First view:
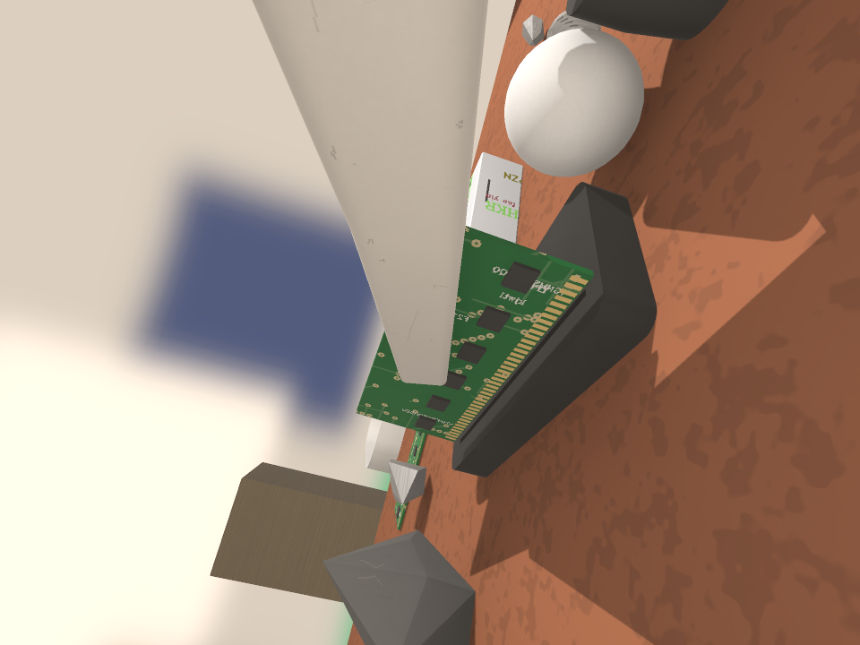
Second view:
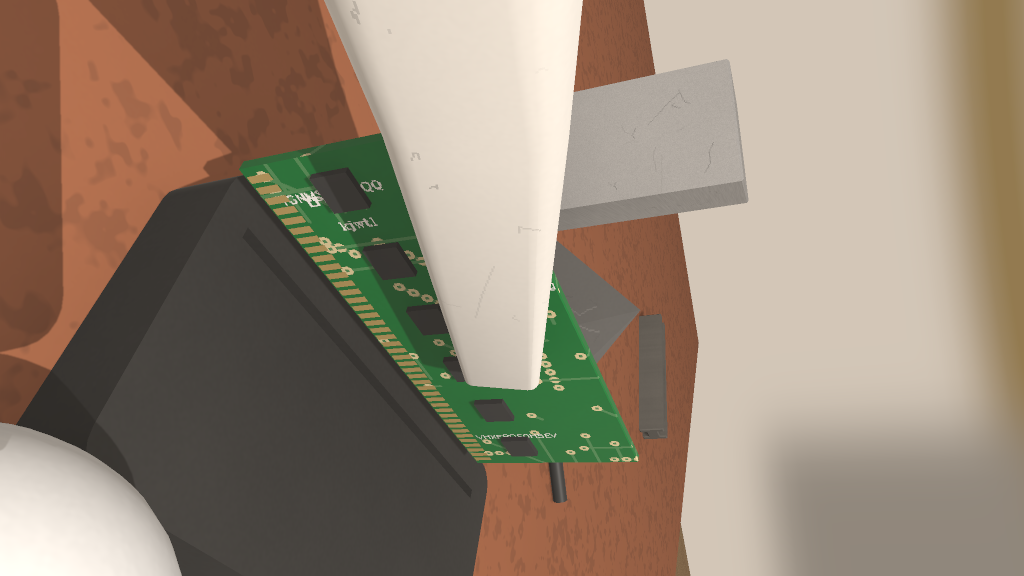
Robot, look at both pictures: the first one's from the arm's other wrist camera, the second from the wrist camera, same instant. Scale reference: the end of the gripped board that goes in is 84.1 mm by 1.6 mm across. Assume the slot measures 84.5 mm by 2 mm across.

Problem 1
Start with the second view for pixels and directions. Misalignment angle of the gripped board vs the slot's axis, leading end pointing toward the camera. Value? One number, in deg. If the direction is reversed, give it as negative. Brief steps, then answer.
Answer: If it were straight, the gripped board would be seen about 60° from end-on
It's seen about 58° from end-on
Its rear end leans 60 - 58 = 2° toward the camera, so its leading end points away from the camera
So: -2
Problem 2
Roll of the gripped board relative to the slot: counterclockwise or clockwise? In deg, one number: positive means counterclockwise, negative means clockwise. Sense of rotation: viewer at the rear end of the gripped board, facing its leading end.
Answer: 0
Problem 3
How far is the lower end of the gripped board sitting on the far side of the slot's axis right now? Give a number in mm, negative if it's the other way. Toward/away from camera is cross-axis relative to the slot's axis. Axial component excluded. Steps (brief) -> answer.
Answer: The second view: leading end at [387, 347], slot at [384, 393]
The first view: leading end at [505, 379], slot at [506, 386]
Let g be the gap along the axis, d the offset away from the second view's camera, and s the offset downward in the second view
s ≈ -8.0 mm
In the second view it looks 0.9 mm out along the axis: 0.86 g + 0.51 d + 0.02 s = 0.9
In the first view it looks -1.7 mm across the axis (down is positive): 0.94 d - 0.33 s = -1.7
Solving: g = 4.0 mm, d = -4.6 mm
So: -4.6
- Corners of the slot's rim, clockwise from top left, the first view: [581, 293], [582, 299], [461, 443], [461, 438]
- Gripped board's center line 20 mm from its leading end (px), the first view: [435, 357]
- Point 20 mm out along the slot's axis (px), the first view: [441, 367]
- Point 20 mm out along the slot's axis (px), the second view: [486, 385]
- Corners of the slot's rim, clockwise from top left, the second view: [254, 235], [469, 486], [467, 495], [249, 245]
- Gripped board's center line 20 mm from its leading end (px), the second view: [492, 339]
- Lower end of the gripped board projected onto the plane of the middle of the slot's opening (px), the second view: [367, 349]
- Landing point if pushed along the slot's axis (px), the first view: [519, 383]
